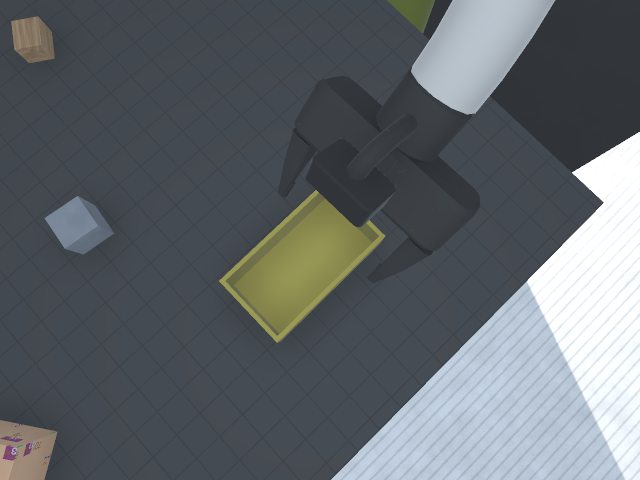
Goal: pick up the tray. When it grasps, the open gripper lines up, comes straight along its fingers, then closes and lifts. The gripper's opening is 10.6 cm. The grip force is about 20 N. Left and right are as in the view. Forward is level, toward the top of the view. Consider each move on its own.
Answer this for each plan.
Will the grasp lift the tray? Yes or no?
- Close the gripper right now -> Yes
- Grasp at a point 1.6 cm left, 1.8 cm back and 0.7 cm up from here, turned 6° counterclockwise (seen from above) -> Yes
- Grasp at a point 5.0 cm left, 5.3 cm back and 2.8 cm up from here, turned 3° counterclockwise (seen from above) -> No
